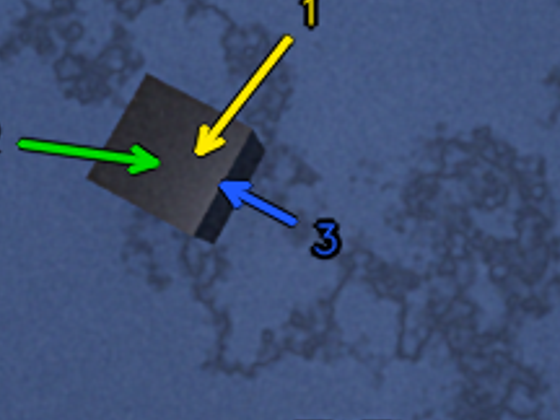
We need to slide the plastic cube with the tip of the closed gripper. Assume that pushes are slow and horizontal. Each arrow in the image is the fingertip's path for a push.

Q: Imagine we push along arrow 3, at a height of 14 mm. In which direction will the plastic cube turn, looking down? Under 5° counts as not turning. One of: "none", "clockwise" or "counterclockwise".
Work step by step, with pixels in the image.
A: The push goes from [292, 221] to [224, 185].
In the image, it goes mostly left.
The center of mass is at [182, 163]. Projected to the push's height, it's at [186, 166].
The push's line passes through the center of mass.
Pushing left, through the center of mass, slides it with almost no turn.
Answer: none
